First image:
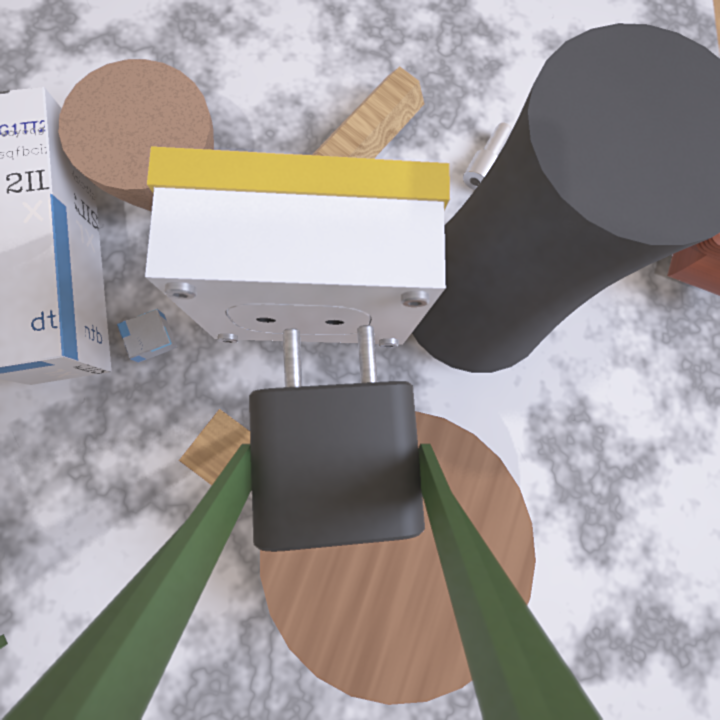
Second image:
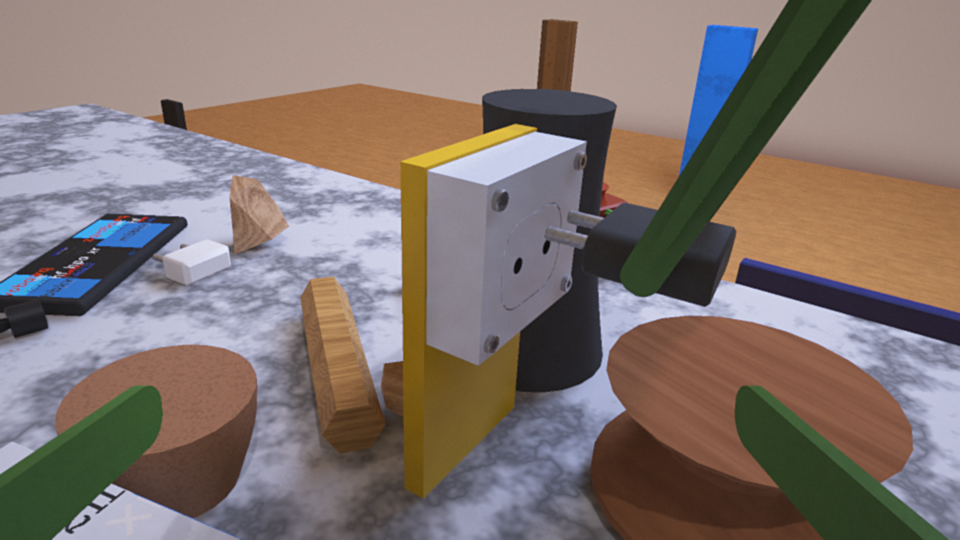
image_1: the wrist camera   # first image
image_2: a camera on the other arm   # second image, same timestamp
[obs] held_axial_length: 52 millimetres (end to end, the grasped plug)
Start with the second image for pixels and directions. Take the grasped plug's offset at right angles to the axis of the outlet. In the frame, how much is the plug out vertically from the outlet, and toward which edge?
12.0 mm, toward the top edge
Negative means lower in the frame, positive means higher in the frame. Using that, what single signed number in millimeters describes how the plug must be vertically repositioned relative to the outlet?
-12.0 mm
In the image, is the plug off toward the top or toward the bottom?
Top
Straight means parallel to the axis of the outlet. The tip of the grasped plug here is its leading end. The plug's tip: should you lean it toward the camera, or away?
away
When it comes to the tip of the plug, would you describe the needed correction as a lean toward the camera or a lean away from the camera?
Away
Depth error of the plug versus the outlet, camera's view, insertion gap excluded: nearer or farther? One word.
farther
